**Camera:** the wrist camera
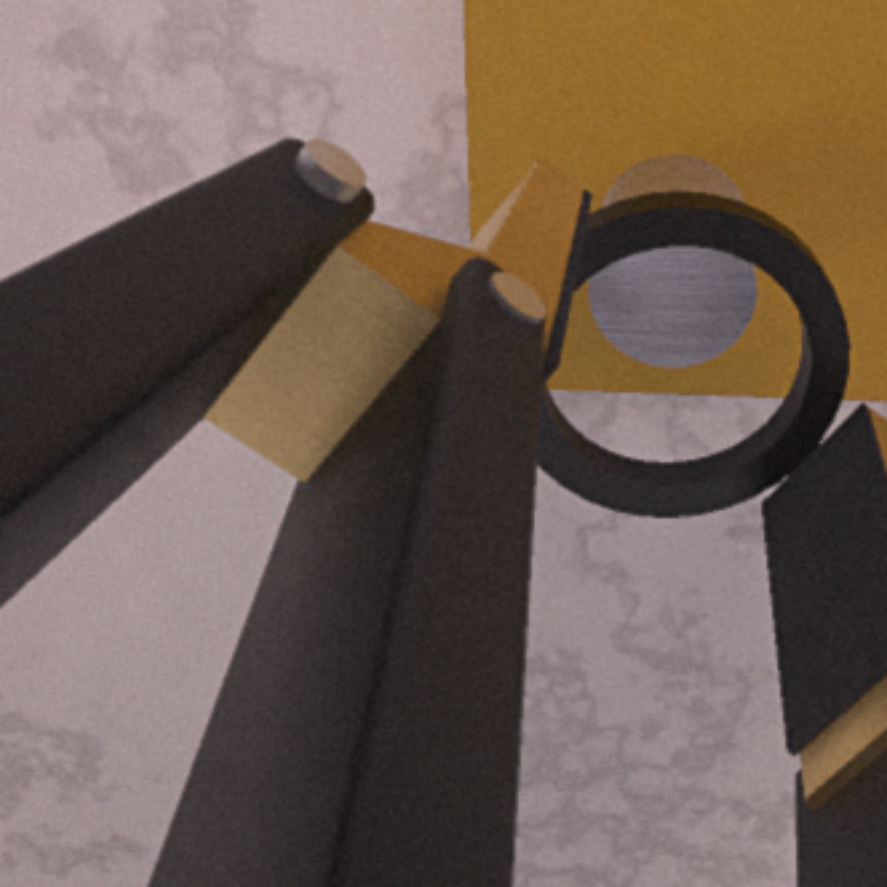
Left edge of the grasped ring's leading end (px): (501, 355)
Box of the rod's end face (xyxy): [589, 213, 756, 366]
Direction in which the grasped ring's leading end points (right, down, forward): [-0.10, -0.41, 0.91]
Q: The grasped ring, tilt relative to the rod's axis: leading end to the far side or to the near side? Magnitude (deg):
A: Near side, 0.9°
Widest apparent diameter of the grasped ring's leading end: 340 px
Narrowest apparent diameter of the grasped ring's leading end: 300 px
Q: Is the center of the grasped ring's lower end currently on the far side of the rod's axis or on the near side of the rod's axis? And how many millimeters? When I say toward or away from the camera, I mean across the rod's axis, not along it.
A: 0 mm
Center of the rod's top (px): (672, 292)
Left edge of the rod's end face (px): (588, 291)
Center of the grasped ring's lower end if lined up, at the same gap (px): (671, 351)
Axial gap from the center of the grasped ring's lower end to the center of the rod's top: 16 mm
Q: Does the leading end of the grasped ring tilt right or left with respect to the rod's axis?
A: Left
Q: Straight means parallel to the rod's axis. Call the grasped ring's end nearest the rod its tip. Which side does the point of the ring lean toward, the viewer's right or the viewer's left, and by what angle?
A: The viewer's left, 5.7°
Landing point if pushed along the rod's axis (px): (673, 291)
